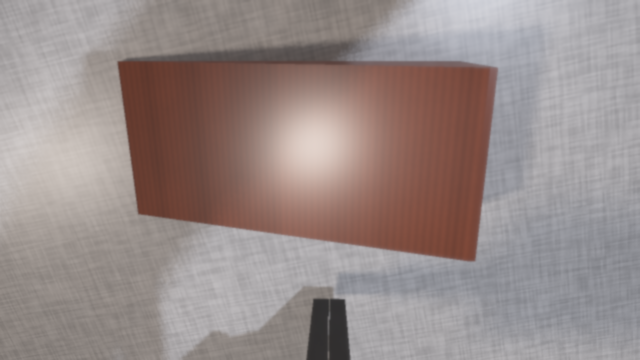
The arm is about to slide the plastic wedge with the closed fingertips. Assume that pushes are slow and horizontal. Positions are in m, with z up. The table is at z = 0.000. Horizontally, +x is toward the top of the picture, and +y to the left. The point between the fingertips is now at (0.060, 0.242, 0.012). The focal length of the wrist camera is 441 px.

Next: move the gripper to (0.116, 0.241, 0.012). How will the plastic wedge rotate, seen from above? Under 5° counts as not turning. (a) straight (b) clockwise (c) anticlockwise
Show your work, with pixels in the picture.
The push goes from (329, 307) to (333, 160).
In the picture, it goes mostly up.
The center of mass is at (335, 149).
The push's line passes through the center of mass.
Pushing up, through the center of mass, slides it with almost no turn.
Answer: a

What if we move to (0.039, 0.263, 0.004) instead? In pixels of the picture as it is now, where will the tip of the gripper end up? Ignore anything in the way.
(275, 341)
